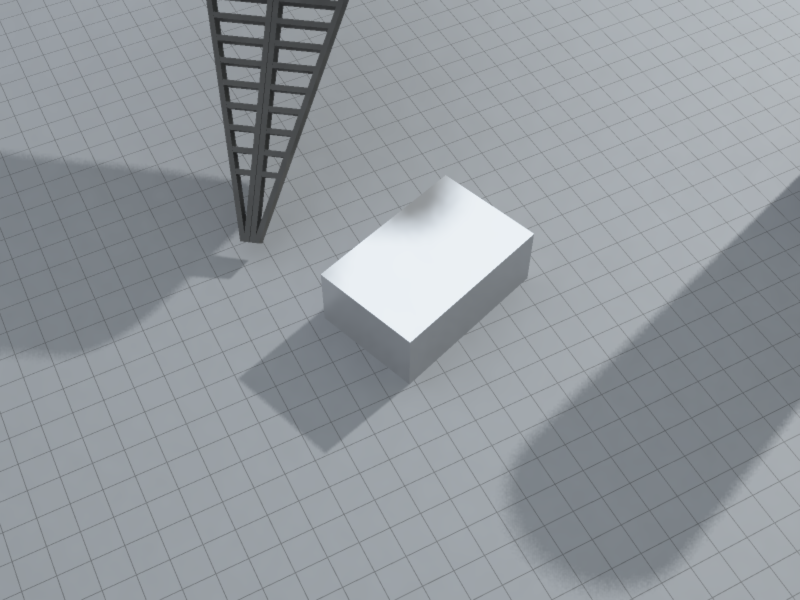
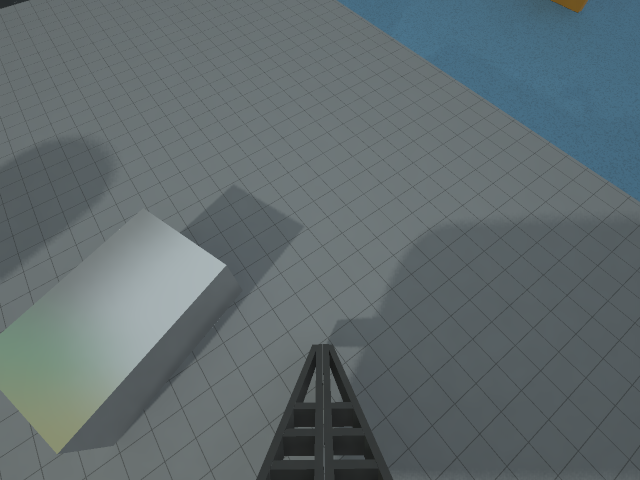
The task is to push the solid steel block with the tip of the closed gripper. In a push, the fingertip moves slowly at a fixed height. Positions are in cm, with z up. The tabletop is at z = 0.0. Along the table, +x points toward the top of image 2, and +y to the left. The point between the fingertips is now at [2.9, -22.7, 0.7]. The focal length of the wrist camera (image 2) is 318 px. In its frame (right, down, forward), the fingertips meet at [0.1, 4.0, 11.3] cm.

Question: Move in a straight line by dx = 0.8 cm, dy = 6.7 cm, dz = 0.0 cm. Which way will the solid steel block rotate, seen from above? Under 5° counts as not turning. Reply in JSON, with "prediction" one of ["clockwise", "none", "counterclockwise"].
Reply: {"prediction": "none"}

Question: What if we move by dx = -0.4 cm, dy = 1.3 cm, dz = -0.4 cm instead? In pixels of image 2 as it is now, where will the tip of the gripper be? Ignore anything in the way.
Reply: [287, 365]
